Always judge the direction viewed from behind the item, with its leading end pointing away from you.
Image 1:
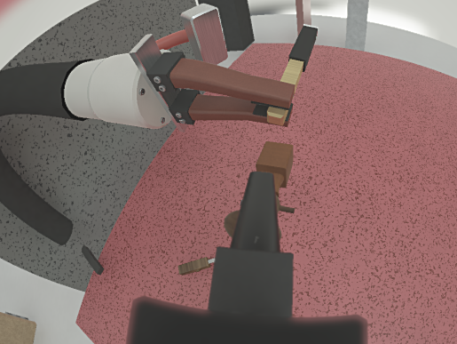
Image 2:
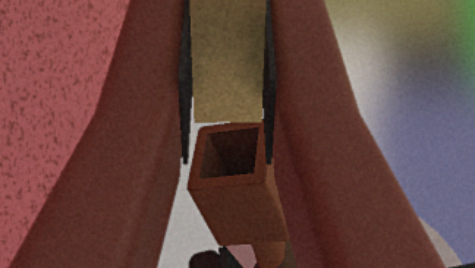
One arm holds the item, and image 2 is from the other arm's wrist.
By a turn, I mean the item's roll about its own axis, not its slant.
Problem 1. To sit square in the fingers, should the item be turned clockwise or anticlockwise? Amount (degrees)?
9.0° clockwise
